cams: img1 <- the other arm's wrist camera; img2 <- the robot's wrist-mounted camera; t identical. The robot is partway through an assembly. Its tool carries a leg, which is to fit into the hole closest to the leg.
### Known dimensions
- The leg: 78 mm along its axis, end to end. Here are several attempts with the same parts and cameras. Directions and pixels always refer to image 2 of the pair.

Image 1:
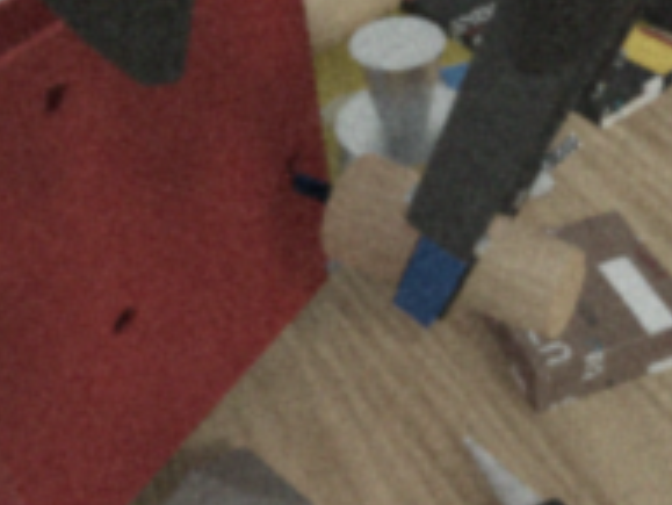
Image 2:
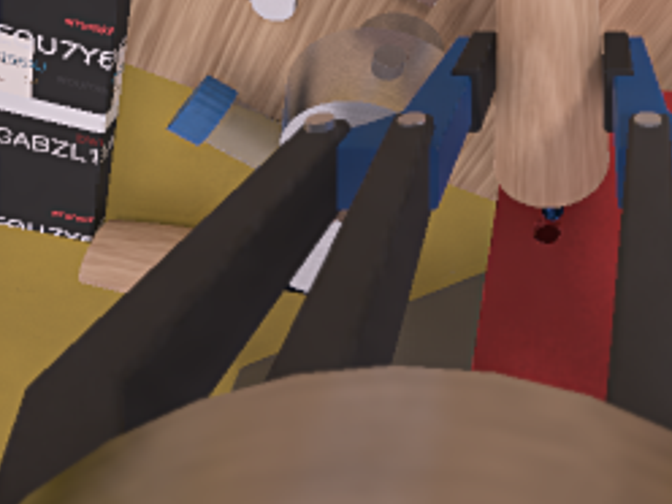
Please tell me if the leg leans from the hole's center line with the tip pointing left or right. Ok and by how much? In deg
0.7° right
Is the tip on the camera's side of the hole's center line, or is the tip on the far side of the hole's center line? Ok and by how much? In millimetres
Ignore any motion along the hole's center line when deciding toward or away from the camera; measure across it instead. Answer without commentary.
4.4 mm to the far side
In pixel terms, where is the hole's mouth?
(547, 230)
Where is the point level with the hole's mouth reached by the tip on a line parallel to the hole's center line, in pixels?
(553, 214)
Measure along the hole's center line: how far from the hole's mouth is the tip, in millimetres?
1.3 mm

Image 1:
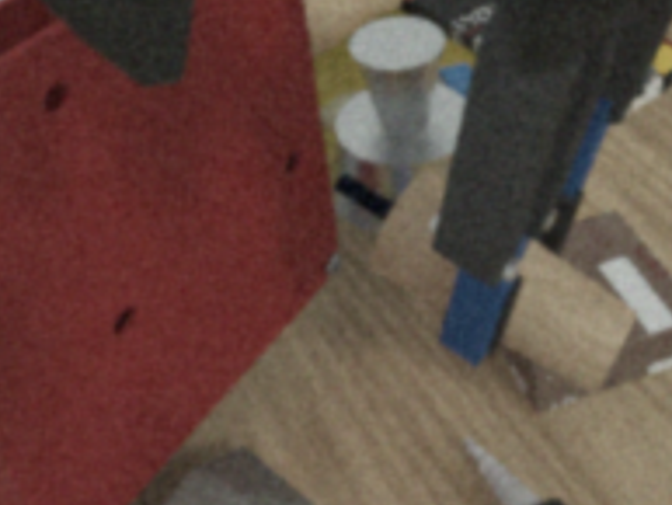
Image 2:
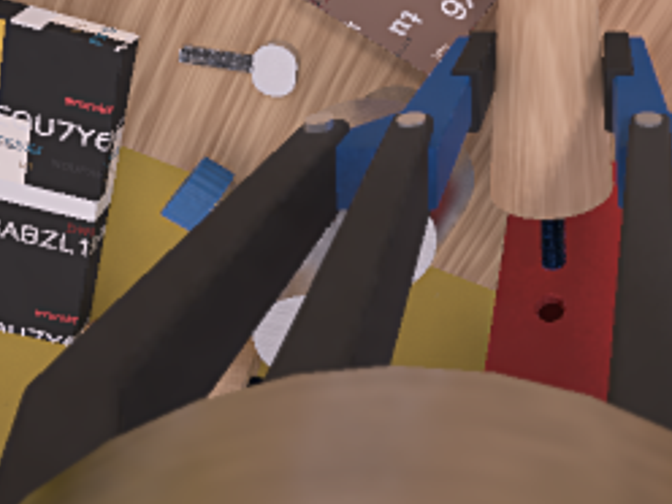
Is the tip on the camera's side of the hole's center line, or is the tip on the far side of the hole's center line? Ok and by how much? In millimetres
1.9 mm to the camera's side
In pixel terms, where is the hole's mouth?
(550, 307)
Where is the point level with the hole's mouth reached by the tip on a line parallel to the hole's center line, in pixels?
(554, 314)
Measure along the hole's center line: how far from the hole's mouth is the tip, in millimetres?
16.5 mm

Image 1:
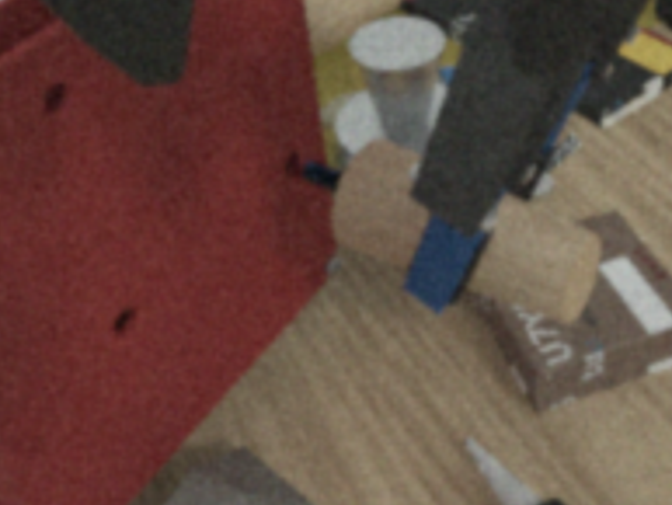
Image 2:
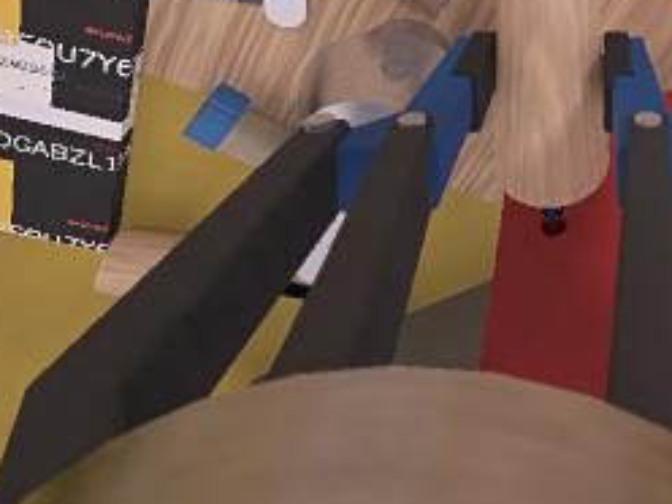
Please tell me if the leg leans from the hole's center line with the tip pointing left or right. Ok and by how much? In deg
0.0°
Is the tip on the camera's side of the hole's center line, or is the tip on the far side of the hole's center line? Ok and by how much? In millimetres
0.0 mm
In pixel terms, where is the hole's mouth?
(553, 223)
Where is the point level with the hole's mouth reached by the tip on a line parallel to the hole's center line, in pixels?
(553, 223)
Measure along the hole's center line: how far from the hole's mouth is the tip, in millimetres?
4.7 mm

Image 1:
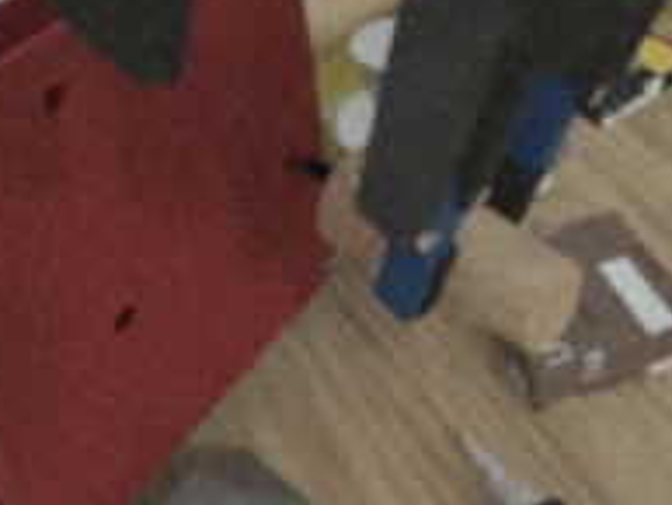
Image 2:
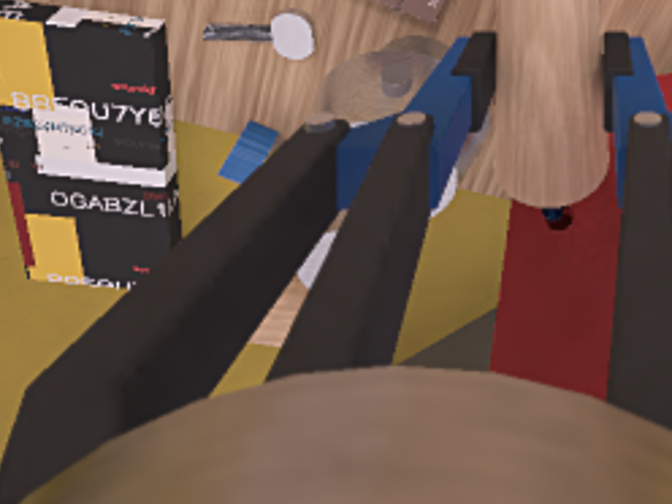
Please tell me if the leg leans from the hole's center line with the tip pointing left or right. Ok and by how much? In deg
9.1° left
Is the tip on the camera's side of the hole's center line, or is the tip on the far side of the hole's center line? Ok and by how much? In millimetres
1.0 mm to the camera's side
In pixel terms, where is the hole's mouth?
(559, 218)
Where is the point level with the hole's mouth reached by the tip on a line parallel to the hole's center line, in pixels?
(556, 222)
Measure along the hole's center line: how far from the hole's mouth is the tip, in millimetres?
4.4 mm

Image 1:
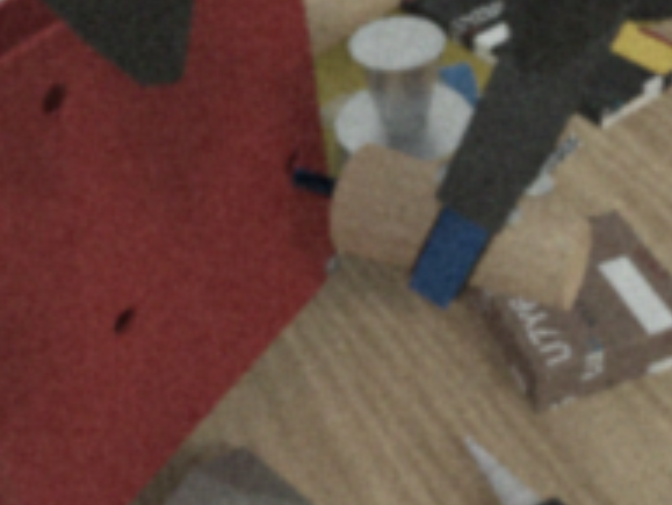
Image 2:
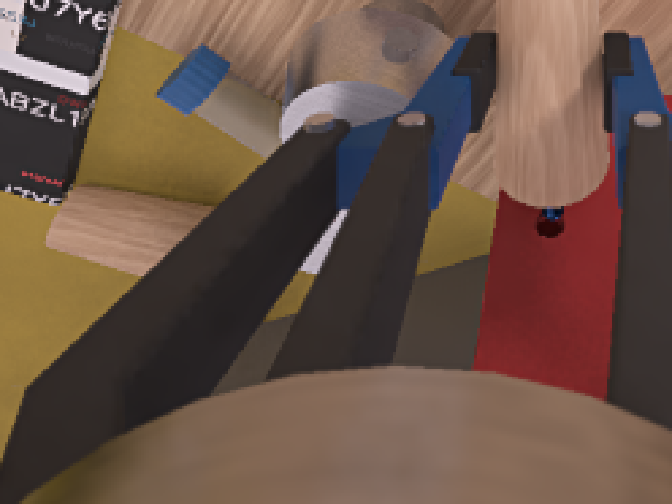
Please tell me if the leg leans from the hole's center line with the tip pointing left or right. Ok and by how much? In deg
6.5° right
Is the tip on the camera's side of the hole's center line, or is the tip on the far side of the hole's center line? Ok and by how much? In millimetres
3.4 mm to the far side
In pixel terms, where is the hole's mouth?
(549, 224)
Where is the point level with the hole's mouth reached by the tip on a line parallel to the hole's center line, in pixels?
(552, 213)
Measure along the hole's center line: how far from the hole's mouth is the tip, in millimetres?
0.7 mm
